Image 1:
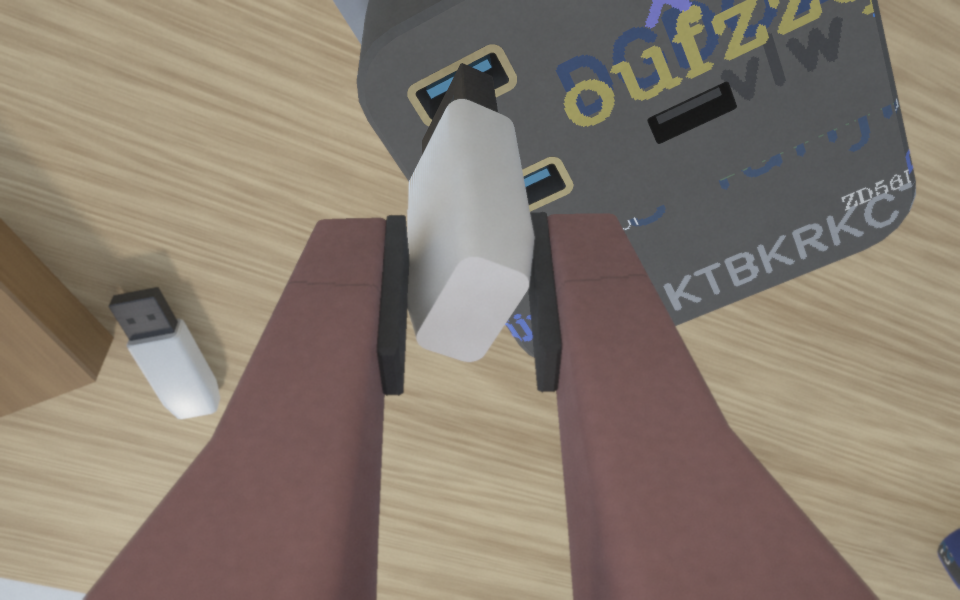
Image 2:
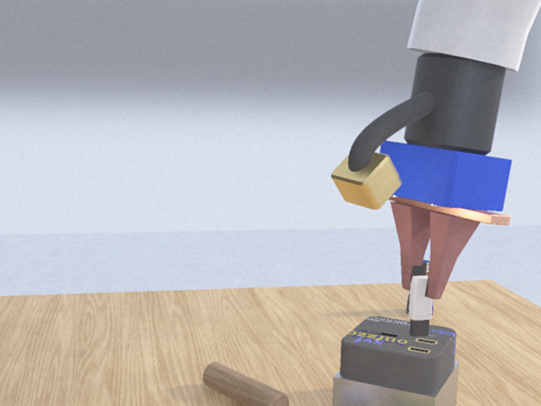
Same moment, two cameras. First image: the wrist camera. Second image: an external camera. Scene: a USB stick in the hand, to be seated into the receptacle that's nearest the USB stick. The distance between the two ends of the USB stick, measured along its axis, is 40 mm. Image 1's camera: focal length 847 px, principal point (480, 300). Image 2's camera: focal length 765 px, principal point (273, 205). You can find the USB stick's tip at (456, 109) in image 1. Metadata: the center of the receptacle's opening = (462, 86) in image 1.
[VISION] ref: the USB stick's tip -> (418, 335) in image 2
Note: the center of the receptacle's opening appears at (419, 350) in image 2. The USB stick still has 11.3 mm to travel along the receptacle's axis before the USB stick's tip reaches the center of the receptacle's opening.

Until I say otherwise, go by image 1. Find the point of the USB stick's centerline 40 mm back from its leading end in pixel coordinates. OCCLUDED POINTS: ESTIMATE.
(471, 309)
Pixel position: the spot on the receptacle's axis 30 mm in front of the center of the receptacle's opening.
(472, 203)
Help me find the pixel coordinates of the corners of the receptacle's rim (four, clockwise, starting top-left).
(413, 92), (494, 50), (510, 81), (431, 121)
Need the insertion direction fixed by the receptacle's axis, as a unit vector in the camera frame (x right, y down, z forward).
[-0.06, -0.63, 0.77]
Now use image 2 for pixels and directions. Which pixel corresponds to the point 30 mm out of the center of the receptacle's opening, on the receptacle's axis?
(421, 307)
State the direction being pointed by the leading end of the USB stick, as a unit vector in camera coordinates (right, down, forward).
[-0.02, 0.99, 0.17]
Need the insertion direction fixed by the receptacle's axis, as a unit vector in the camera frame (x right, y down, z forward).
[-0.02, 0.99, 0.17]
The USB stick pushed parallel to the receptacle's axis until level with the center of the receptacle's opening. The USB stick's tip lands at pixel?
(418, 351)
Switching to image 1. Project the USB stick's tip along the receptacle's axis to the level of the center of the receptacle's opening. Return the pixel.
(453, 71)
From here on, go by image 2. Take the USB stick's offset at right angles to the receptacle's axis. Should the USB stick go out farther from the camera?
Yes
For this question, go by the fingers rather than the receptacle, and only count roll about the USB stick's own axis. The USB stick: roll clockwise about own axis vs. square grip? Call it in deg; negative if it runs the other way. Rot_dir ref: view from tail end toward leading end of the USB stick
27
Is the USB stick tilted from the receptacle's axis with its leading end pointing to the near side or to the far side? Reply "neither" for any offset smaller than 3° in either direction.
neither
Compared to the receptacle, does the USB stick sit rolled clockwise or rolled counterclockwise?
Counterclockwise
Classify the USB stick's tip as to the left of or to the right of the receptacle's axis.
Left
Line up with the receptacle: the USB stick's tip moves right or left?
Right
